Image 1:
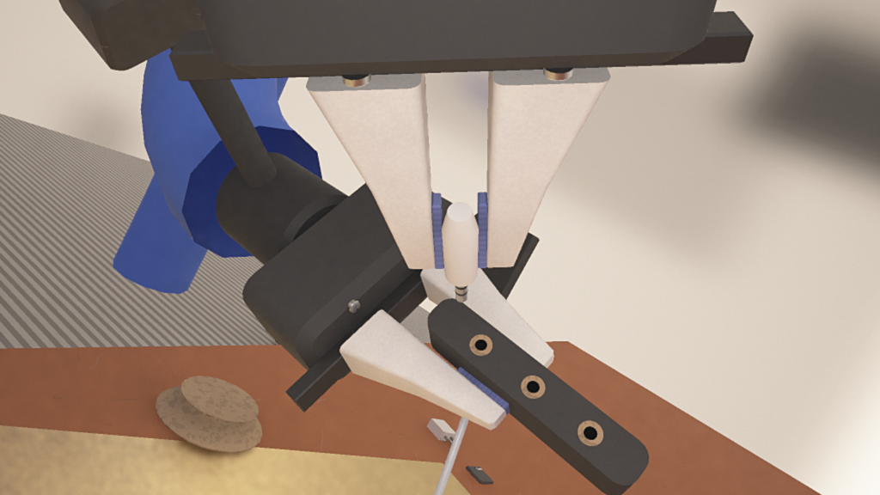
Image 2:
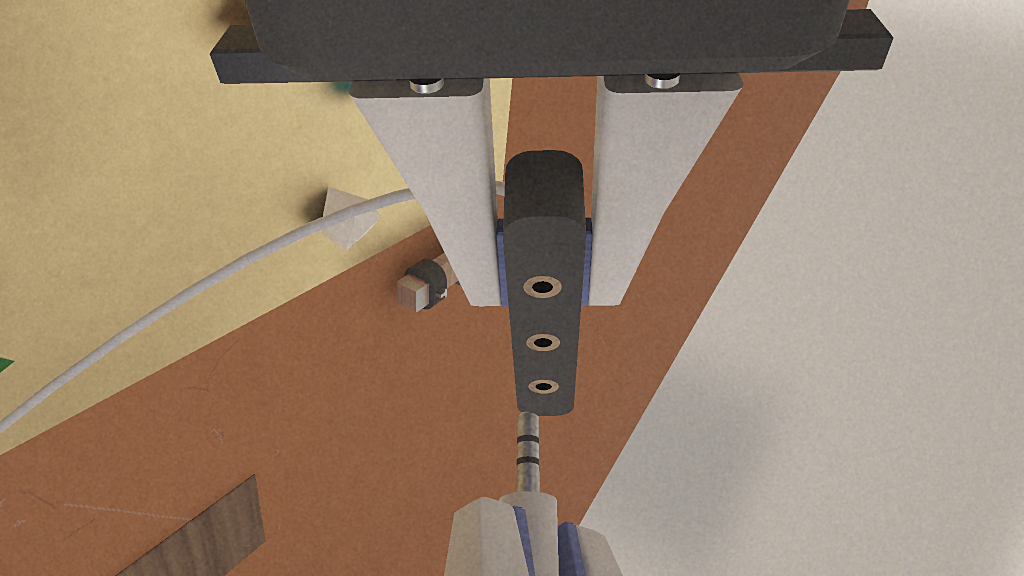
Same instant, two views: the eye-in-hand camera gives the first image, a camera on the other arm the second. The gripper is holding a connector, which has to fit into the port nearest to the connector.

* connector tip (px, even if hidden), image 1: (461, 297)
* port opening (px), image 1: (481, 345)
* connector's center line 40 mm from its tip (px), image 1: (459, 213)
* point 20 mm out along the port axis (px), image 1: (481, 317)
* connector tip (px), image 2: (527, 414)
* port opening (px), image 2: (542, 287)
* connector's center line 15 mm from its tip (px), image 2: (528, 507)
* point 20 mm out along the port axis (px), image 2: (542, 379)
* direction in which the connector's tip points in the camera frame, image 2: [0.01, -0.83, 0.56]
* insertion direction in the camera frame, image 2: [0.02, -0.82, 0.57]
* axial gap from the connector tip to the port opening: 29.1 mm
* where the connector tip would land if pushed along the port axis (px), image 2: (529, 271)
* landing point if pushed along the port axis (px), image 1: (464, 340)
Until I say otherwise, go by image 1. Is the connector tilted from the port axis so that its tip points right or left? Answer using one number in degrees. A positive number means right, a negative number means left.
-1.0
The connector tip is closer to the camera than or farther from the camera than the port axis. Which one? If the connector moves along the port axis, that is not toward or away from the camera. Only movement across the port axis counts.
farther
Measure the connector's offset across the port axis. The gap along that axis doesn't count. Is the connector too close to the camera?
No.
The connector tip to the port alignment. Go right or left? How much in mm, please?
right, 5.5 mm
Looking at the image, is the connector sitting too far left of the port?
Yes
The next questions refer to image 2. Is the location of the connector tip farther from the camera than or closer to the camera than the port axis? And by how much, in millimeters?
closer, 5.1 mm
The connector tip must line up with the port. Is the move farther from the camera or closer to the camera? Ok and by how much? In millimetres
farther, 5.1 mm
